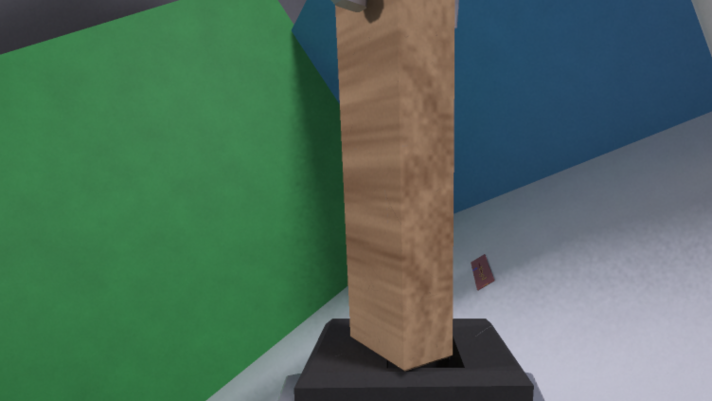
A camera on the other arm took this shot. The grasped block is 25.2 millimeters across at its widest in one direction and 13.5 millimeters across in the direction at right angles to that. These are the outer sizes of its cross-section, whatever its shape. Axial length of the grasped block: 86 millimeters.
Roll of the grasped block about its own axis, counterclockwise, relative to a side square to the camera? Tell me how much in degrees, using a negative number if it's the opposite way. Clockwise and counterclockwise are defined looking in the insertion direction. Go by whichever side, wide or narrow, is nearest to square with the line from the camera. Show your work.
Across its tip, its midline runs from (377, 353) to (418, 342)
Square to the camera, that would run from (374, 348) to (423, 346)
So it's rolled about 32° counterclockwise
Final answer: 32

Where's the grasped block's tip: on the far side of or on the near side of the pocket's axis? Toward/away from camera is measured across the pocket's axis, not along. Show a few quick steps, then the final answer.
Tip at (398, 347), pocket at (422, 345)
Gap along the axis ≈ 0.7 mm
Pushed straight in, it lands at (398, 350)
Its miss has a component of 5.5 px to the near side
Scale that way ≈ 1.41 px/mm
Offset = 5.5 / 1.41 = 3.9 mm
Final answer: Near side

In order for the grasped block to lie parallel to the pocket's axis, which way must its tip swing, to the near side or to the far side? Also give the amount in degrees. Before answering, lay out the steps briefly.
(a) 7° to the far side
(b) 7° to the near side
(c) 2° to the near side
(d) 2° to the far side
If it were straight, the grasped block would be seen about 70° from end-on
It's seen about 68° from end-on
Its tail end leans 70 - 68 = 2° to the near side, so its tip points to the far side
Final answer: c

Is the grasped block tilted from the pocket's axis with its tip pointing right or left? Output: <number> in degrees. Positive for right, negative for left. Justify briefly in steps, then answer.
Tip at (398, 347)
50 mm back along its center line: (394, 136)
If it were straight, that would be at (400, 137)
The difference has a component of 5.7 px left
At about 4.47 px/mm, that's 5.7 / 4.47 = 1.3 mm
Its tail end leans asin(1.3 / 50) = 1° that way, so its tip points right
Final answer: 1

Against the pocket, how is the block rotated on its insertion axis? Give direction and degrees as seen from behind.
Anticlockwise 32°

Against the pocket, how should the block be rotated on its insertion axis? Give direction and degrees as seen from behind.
Clockwise 32°

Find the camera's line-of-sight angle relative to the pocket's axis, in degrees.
70

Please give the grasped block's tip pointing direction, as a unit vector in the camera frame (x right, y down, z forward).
[0.01, 0.98, 0.22]

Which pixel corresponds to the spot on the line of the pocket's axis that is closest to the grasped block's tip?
(422, 342)
